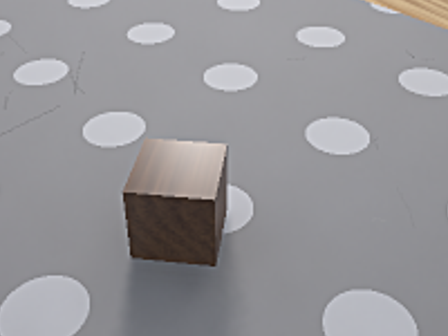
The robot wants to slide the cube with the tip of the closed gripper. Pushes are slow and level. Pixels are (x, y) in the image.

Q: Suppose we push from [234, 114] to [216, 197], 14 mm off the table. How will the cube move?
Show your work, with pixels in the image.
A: In the image, it goes mostly down.
The center of mass is at [179, 200]. Projected to the push's height, it's at [179, 192].
The push's line passes right of the center of mass.
Pushing down, right of the center of mass, turns it clockwise.
Answer: It slides, and turns clockwise by about 55° (seen from above).
